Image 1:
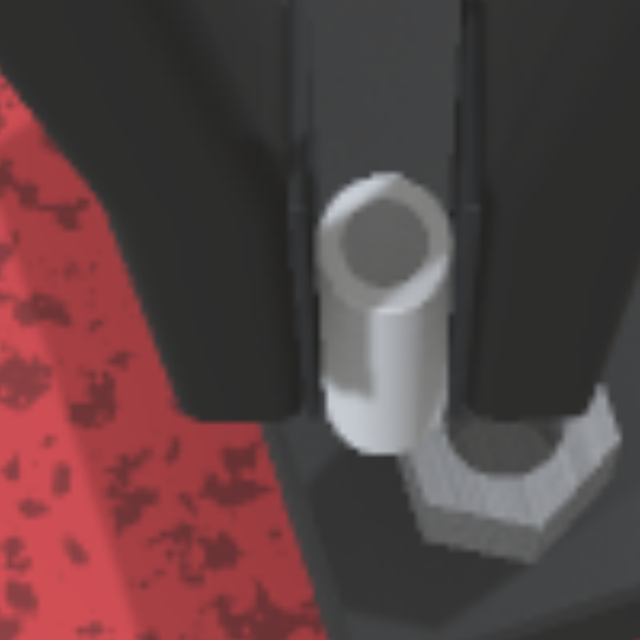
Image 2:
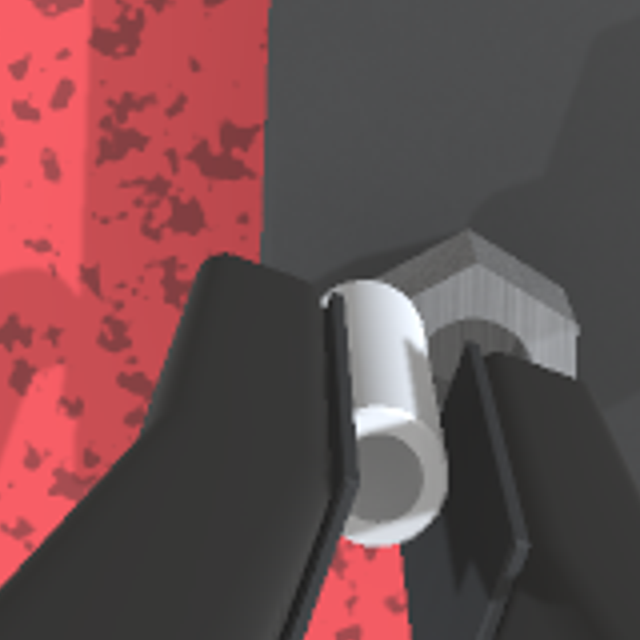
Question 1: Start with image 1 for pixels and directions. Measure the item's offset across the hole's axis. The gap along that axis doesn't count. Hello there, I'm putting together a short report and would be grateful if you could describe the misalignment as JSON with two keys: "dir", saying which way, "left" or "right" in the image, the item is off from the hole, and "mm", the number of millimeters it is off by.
{"dir": "left", "mm": 9.9}
